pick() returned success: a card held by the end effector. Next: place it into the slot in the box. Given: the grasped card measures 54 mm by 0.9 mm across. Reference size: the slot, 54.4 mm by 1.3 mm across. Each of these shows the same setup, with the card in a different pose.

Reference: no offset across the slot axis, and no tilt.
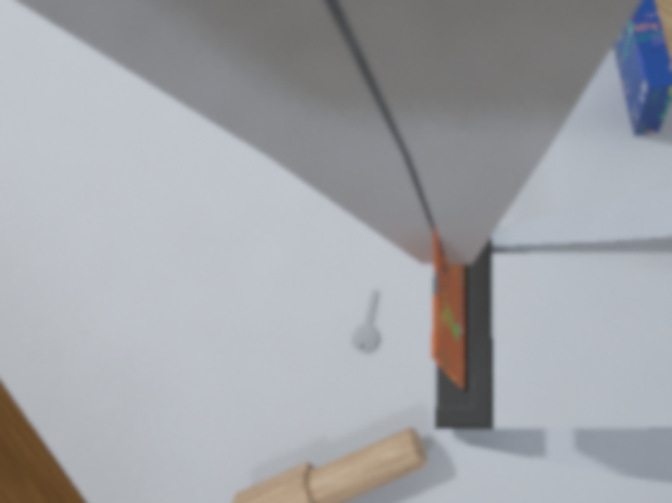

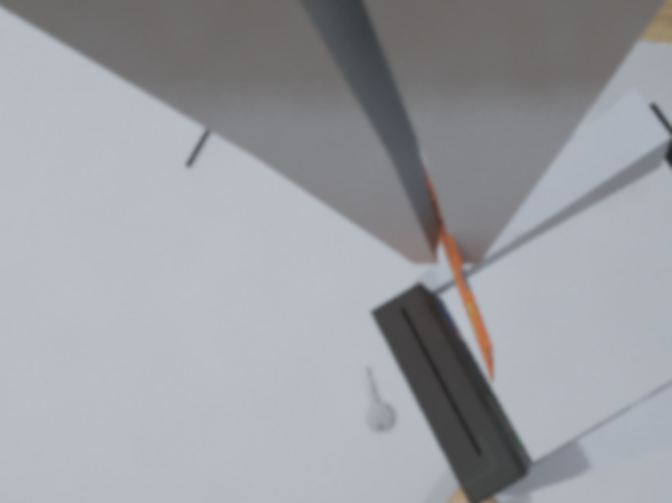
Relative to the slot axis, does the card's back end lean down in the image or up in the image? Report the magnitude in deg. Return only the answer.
3.3° up
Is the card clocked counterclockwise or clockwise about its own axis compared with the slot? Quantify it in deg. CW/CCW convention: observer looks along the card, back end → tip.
9.2° clockwise
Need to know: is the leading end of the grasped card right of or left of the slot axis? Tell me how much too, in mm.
8.6 mm right
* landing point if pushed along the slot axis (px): (466, 304)

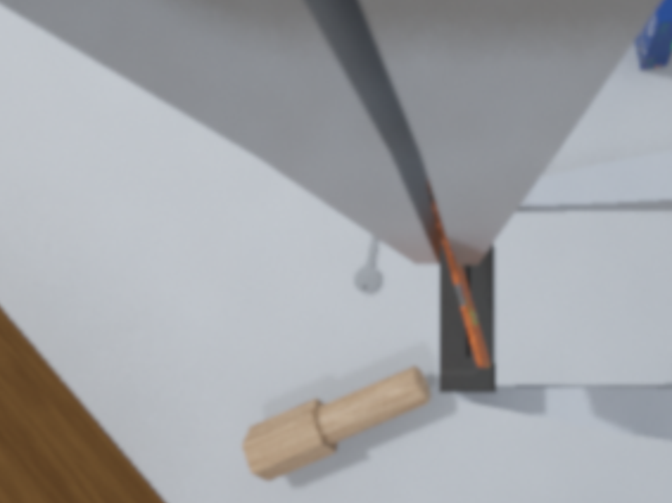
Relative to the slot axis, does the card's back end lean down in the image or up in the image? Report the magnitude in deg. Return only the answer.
3.2° up
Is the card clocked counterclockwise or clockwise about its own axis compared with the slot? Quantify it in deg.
15.9° counterclockwise
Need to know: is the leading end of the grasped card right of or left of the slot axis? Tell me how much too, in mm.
0.2 mm right
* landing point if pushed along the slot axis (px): (469, 290)

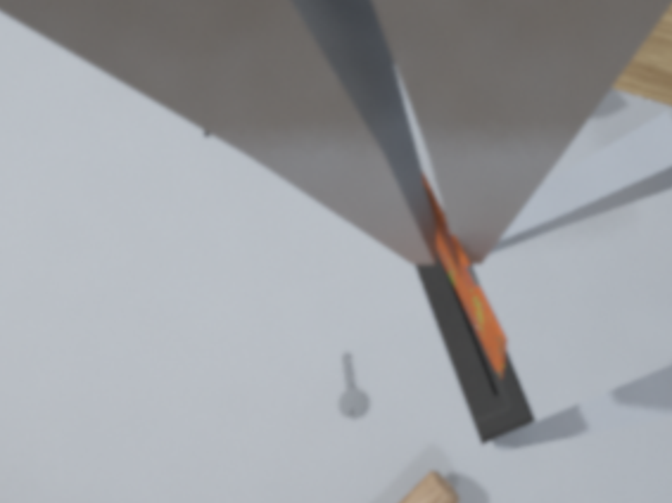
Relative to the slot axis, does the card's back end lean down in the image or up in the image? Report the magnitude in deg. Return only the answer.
2.8° down
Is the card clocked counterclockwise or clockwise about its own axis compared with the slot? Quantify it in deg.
4.4° counterclockwise
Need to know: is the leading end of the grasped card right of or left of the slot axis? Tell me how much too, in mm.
0.8 mm left
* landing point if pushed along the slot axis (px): (466, 317)

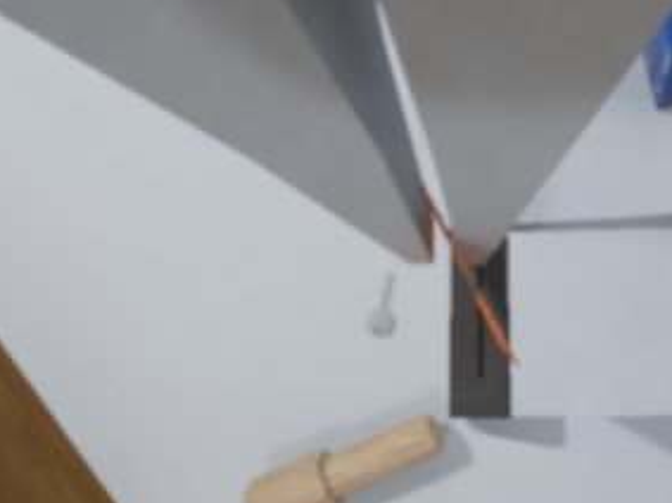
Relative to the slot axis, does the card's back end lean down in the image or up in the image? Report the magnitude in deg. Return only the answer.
1.6° down
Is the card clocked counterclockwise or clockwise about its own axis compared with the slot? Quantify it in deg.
26.7° counterclockwise
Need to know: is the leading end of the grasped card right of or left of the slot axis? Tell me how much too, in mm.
0.2 mm right
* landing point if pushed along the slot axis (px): (481, 295)

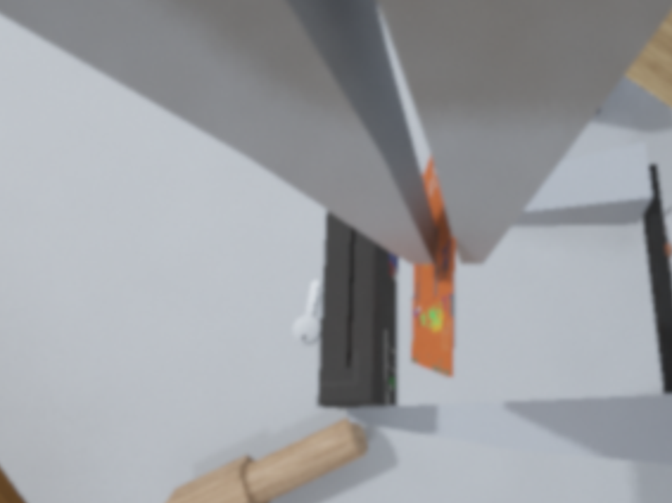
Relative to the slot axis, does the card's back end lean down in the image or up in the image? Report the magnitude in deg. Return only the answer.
7.3° down
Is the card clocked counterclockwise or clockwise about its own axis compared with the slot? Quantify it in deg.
1.8° clockwise
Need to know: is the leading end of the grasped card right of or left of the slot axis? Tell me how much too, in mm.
24.3 mm right
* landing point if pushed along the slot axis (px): (420, 288)

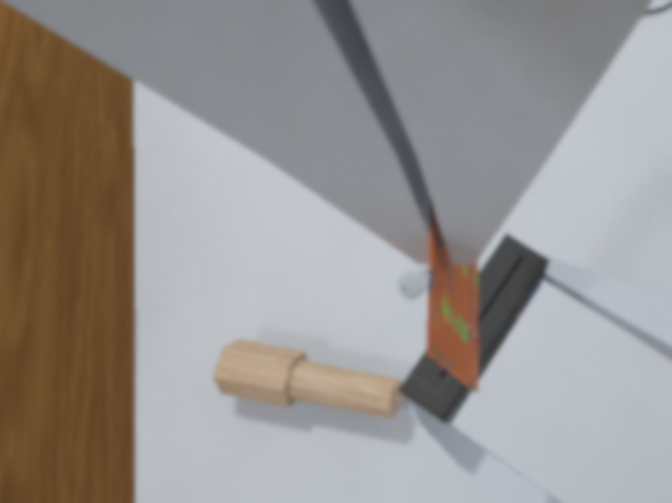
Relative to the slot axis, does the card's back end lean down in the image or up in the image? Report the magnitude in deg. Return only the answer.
1.0° up
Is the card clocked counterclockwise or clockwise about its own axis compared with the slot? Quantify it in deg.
33.8° counterclockwise
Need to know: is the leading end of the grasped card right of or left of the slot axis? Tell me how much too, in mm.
1.5 mm left
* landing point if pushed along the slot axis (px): (478, 321)

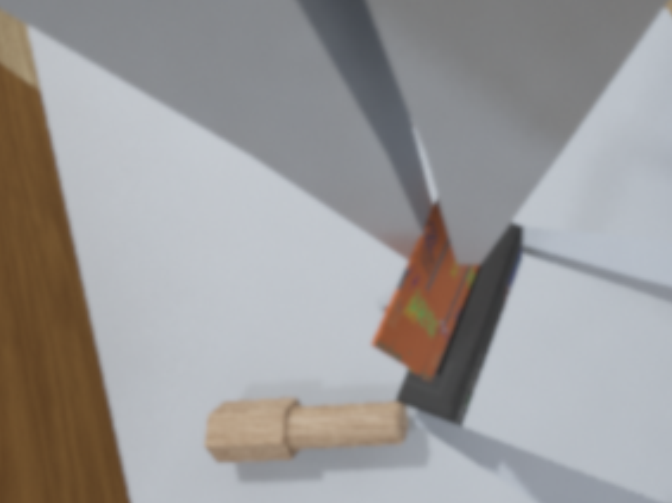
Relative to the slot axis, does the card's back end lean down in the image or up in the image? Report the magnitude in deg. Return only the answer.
1.6° down
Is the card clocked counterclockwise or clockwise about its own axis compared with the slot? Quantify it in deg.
1.8° clockwise
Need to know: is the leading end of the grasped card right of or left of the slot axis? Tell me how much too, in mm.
1.1 mm left
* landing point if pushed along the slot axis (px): (463, 308)
